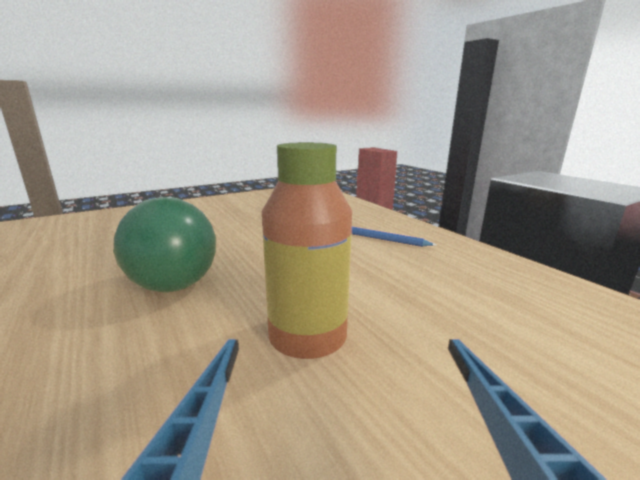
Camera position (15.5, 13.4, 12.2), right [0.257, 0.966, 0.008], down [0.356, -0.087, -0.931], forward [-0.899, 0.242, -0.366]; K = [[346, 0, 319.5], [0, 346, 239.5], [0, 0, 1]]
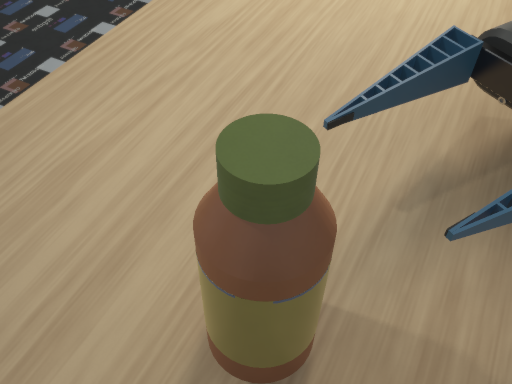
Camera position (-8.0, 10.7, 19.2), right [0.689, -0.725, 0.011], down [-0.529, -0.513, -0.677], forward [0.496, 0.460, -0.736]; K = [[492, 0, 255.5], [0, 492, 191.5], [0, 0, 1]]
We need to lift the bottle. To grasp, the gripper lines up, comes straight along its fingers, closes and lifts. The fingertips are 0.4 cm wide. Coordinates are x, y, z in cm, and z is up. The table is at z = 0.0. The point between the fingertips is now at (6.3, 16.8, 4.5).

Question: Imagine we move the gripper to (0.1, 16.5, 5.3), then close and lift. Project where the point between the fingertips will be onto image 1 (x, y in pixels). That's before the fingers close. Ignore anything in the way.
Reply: (300, 254)

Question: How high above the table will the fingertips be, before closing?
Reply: 5.3 cm

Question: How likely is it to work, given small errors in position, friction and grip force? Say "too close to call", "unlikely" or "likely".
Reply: too close to call

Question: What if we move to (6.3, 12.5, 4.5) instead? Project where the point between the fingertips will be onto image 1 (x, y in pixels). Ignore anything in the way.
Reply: (215, 365)

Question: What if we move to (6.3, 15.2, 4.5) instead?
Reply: (300, 351)

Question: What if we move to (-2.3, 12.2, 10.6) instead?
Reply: (198, 140)

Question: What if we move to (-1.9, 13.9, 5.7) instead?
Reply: (244, 236)

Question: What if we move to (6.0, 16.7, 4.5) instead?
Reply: (340, 338)

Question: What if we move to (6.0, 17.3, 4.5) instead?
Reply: (356, 336)

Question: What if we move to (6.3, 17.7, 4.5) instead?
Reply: (368, 339)

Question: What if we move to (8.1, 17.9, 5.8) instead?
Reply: (403, 341)
